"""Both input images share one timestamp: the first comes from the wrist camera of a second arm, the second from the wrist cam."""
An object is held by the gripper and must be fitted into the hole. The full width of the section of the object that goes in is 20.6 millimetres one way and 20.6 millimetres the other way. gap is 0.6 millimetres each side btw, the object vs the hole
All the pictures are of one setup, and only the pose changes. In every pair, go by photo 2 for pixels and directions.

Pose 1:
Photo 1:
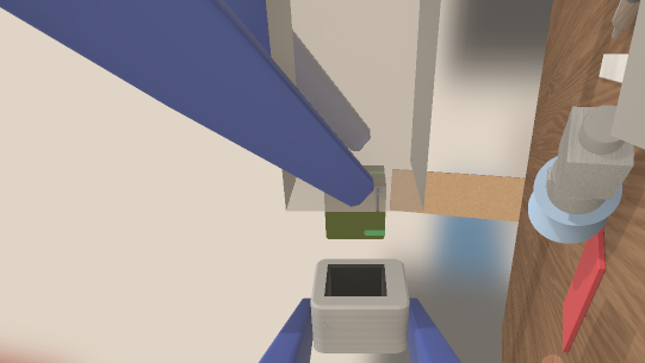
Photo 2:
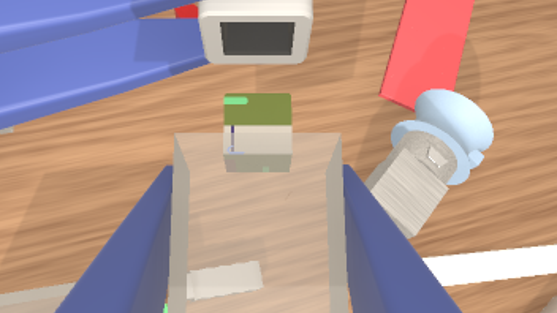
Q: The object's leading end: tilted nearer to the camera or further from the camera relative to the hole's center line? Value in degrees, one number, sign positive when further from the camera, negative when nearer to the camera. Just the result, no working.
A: 0

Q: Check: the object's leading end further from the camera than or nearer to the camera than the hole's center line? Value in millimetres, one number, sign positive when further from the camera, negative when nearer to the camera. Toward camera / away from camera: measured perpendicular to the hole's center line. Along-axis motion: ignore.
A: 0.0

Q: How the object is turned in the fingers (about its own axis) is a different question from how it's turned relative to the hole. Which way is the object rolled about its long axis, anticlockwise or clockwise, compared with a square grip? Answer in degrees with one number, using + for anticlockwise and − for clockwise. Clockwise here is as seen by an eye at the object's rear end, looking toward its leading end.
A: 0

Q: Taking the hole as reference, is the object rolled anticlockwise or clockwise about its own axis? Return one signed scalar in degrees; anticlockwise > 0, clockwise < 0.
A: 0

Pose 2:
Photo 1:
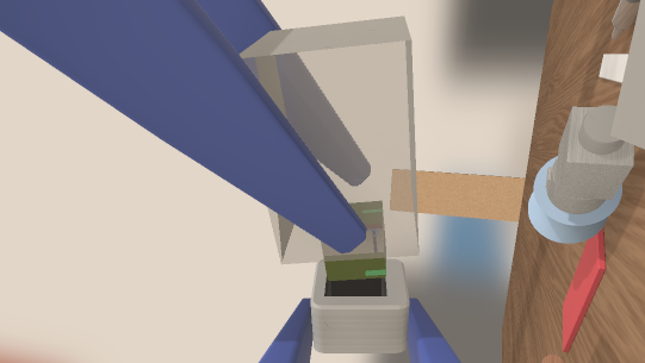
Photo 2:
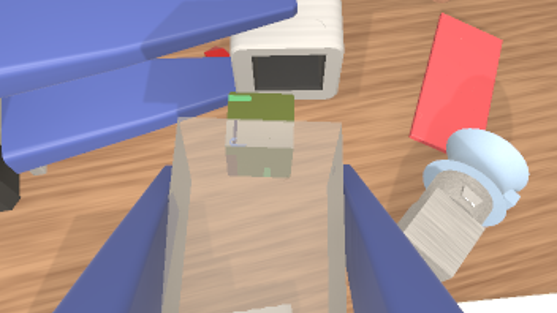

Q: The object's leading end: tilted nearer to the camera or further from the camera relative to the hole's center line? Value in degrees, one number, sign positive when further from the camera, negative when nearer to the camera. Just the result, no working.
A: 6

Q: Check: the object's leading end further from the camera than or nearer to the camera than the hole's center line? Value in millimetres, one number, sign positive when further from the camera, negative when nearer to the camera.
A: 1.1

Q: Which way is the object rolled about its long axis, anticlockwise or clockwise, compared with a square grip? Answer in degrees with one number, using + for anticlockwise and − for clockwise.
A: 0

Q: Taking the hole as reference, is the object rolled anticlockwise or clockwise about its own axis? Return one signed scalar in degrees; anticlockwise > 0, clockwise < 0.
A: -2

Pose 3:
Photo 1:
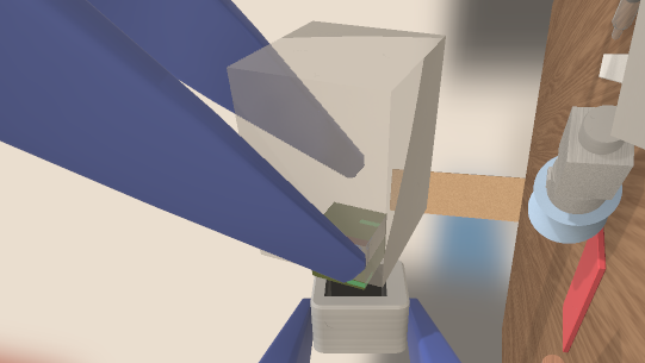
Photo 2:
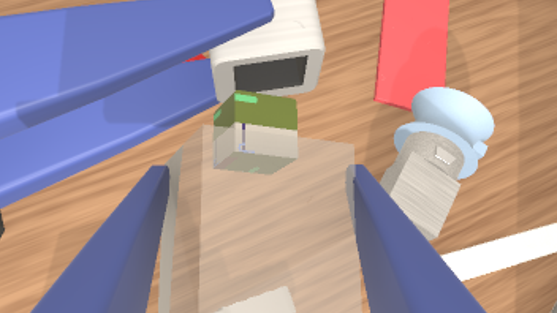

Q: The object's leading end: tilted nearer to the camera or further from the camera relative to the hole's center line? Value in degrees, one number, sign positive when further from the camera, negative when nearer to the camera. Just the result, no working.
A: 1

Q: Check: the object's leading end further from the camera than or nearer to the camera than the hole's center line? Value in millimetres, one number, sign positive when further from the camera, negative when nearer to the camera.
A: -2.8

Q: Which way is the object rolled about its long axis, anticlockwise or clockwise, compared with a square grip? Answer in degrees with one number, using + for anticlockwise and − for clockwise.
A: -22

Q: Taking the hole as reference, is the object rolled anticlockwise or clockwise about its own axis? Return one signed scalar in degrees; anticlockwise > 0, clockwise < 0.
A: -22

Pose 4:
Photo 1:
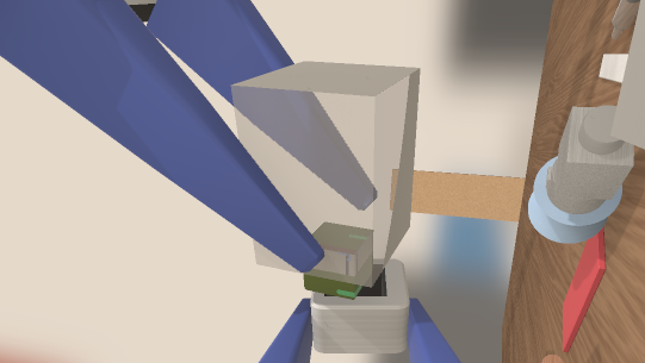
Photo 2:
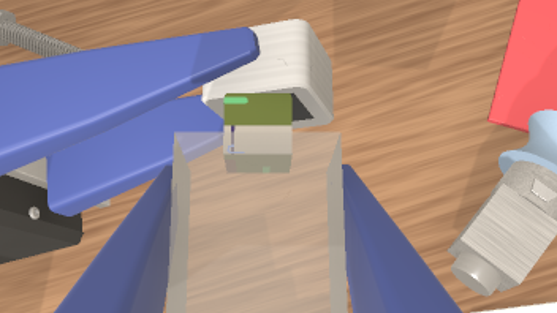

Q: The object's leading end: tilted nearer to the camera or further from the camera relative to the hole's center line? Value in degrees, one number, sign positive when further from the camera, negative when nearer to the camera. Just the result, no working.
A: 0

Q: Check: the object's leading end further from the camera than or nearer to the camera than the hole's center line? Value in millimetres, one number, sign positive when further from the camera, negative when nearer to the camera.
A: -5.4

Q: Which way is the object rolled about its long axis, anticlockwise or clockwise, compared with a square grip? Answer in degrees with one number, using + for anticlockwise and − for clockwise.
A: 0

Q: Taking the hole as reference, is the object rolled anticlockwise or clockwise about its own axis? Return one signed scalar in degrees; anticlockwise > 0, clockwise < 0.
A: -20

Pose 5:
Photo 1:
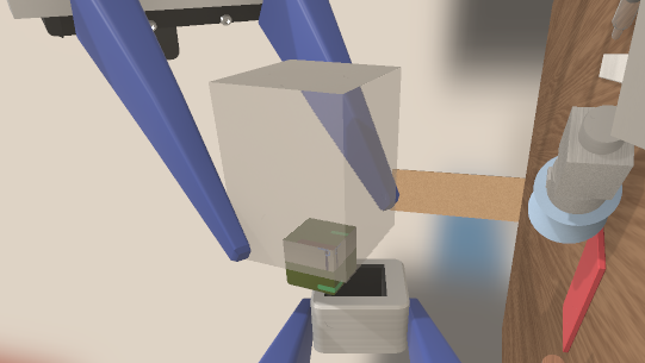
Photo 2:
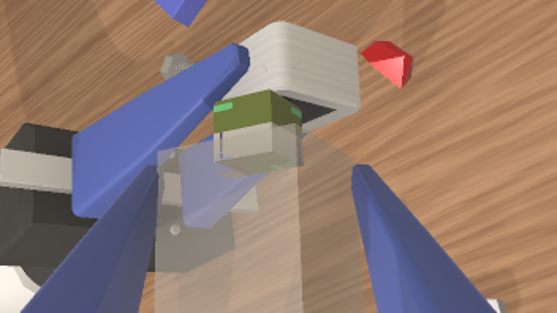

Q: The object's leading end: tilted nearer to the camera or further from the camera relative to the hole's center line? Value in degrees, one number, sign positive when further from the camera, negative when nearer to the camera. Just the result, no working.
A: 0

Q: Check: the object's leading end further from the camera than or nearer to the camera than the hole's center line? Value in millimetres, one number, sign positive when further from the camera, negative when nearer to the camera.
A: -9.5

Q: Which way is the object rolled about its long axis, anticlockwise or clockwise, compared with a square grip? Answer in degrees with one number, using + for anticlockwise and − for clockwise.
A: 30

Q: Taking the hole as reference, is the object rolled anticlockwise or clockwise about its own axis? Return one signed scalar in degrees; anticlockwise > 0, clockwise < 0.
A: -23
